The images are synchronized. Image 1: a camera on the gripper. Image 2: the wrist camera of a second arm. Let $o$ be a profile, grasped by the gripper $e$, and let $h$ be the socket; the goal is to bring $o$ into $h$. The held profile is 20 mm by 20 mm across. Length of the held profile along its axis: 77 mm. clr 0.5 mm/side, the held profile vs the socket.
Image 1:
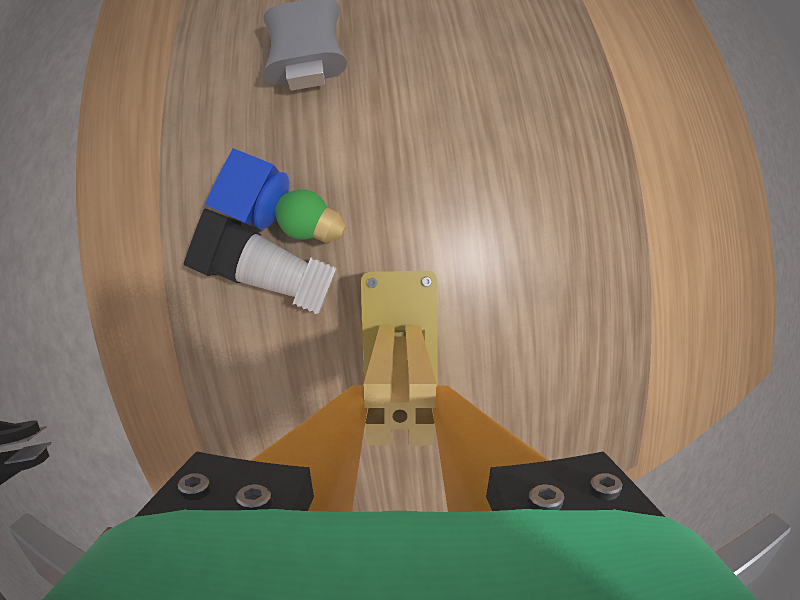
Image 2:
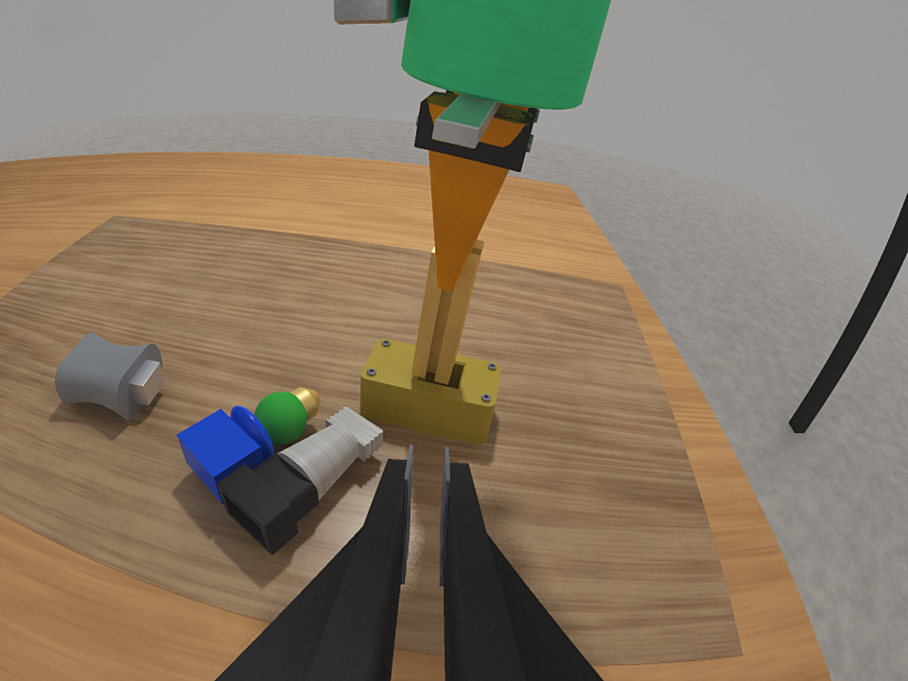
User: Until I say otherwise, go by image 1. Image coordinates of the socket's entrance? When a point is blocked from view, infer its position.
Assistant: [402, 352]
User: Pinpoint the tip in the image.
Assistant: [400, 345]
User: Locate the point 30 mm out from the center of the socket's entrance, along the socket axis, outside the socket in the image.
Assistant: [411, 368]
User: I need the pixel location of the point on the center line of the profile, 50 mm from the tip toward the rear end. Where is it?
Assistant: [400, 382]
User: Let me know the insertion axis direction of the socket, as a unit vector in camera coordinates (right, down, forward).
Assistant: [-0.12, -0.08, 0.99]
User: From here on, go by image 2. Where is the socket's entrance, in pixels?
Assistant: [442, 371]
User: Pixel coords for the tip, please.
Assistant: [434, 366]
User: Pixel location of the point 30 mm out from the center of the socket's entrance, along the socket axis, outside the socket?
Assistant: [449, 326]
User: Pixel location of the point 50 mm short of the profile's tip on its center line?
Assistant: [449, 294]
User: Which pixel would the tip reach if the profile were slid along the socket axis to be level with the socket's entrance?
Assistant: [433, 371]
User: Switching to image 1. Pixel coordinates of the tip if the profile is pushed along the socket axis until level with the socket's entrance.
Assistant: [399, 343]
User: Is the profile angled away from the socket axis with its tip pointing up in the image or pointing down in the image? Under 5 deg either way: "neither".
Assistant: neither
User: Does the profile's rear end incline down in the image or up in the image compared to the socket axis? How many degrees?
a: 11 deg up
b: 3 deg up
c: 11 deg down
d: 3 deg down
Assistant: d
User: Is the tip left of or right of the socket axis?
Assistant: Left
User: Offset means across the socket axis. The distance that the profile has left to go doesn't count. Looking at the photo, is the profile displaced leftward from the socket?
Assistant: Yes
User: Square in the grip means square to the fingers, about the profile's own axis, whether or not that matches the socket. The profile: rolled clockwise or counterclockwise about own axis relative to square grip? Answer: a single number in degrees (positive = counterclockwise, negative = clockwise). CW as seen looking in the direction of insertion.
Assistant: 0
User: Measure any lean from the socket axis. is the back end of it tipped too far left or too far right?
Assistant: left
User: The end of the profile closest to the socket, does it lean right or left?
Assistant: It leans right.
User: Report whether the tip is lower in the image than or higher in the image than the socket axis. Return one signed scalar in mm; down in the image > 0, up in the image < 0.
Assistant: -4.8
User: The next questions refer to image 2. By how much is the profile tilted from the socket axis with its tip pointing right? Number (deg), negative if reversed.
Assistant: -2
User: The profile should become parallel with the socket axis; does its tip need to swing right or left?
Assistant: Right
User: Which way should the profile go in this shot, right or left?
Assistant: It should go right.
